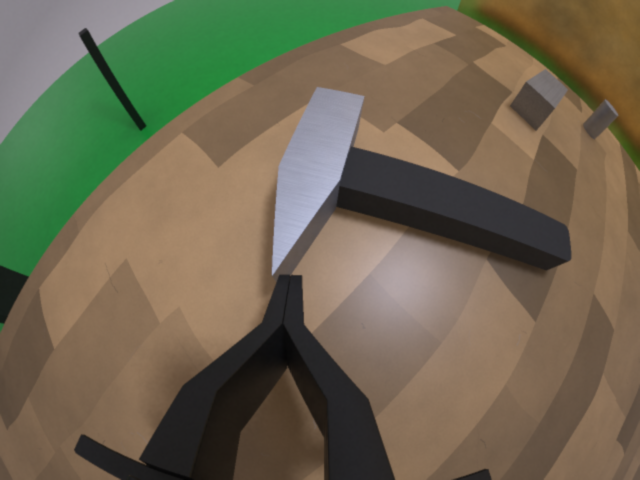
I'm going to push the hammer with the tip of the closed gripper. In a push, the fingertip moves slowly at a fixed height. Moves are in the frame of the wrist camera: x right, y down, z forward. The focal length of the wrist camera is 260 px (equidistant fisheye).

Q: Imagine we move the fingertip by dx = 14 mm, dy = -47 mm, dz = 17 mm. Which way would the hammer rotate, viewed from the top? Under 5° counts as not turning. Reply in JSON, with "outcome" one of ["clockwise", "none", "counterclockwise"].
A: {"outcome": "clockwise"}
